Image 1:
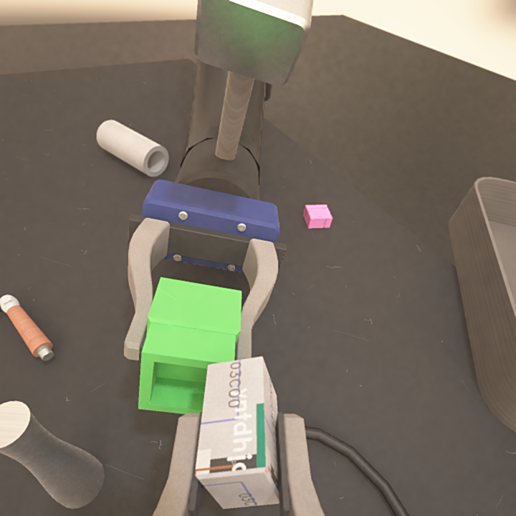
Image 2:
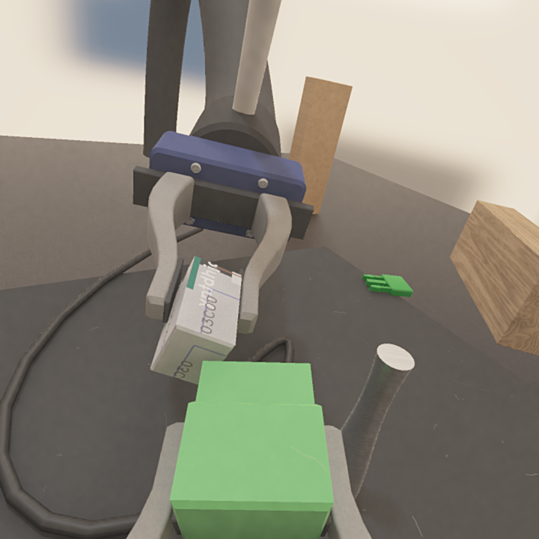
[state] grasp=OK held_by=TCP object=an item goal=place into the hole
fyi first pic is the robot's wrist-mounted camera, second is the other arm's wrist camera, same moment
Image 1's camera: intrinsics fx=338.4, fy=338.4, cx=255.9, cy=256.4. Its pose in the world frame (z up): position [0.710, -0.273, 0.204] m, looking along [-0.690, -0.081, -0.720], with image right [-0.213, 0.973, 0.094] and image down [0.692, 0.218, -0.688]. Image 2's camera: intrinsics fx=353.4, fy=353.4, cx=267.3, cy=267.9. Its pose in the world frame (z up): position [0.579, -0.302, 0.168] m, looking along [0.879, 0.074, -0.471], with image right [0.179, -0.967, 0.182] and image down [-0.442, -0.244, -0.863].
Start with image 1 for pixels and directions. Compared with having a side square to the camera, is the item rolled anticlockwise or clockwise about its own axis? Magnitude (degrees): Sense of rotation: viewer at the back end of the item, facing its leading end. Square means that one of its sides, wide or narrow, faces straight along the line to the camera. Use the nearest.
15° anticlockwise

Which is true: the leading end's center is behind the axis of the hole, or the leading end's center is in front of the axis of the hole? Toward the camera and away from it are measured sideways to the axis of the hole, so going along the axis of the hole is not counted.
in front

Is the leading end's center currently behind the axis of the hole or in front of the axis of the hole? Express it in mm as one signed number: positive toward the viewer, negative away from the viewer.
13.0

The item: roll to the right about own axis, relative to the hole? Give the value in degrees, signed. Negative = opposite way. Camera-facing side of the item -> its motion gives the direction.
-27

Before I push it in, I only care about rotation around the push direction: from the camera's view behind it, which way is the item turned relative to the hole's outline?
Counterclockwise

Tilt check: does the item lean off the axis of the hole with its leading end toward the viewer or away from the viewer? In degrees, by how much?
0°

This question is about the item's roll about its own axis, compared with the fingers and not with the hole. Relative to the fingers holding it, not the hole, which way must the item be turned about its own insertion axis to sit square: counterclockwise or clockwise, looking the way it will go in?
Clockwise

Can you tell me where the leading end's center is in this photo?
[244, 379]

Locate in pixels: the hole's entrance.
[182, 388]

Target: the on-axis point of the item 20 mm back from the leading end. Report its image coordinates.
[242, 437]

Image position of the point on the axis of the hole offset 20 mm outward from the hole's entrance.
[173, 443]

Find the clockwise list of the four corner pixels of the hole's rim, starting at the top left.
[153, 361], [219, 370], [207, 411], [149, 404]

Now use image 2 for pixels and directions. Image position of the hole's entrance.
[255, 397]

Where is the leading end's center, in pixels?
[190, 359]

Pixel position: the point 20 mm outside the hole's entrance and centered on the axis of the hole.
[257, 349]

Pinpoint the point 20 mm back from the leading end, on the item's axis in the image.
[200, 313]

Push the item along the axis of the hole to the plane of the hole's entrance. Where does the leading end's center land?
[189, 367]

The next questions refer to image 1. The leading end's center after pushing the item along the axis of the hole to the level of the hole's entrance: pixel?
[244, 372]

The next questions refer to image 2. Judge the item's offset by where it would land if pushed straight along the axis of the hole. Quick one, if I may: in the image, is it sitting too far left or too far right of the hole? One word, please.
left
